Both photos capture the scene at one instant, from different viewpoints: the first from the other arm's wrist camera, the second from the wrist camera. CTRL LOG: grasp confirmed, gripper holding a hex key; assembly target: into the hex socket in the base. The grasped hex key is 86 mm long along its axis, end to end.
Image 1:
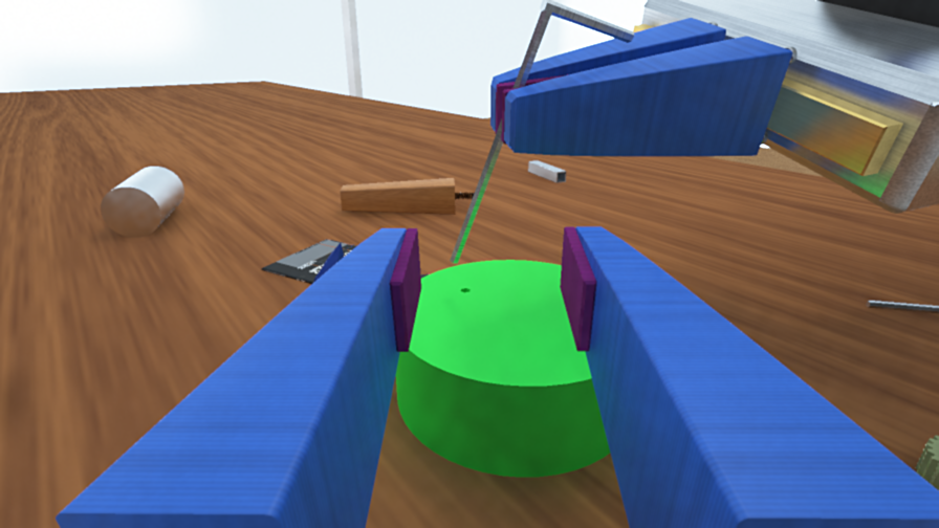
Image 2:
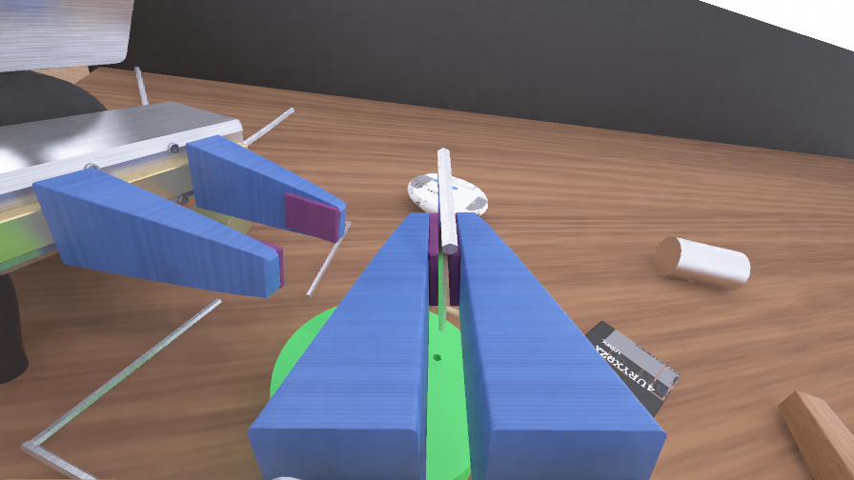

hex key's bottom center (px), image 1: [453, 261]
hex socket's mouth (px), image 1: [465, 290]
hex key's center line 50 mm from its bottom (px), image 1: [504, 126]
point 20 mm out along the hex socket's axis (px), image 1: [465, 238]
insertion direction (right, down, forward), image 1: [0.00, 0.92, 0.40]
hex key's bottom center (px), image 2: [442, 328]
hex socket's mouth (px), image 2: [437, 357]
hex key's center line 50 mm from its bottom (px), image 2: [442, 248]
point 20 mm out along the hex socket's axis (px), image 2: [448, 323]
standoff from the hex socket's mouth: 12 mm
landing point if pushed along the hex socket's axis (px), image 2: [435, 349]
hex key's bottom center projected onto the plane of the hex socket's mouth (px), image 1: [454, 292]

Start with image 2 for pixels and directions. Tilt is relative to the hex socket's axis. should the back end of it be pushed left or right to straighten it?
right

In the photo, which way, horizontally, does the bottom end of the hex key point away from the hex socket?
Right

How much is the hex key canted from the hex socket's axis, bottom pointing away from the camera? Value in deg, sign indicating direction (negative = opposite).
18

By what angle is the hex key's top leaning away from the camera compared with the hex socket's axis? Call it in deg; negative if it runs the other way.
-18

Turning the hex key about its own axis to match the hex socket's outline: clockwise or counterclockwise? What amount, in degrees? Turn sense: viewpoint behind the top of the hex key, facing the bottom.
Hard to tell from this view: probably between 14° clockwise and 14° counterclockwise. A closer look or another angle would help.

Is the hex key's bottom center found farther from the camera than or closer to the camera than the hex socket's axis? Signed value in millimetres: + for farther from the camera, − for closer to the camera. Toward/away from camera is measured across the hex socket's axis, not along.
4

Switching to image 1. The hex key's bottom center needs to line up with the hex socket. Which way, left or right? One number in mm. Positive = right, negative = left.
4

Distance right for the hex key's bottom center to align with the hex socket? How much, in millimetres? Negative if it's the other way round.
4

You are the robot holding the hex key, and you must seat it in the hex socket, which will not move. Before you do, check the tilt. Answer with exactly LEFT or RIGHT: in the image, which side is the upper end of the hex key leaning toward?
RIGHT
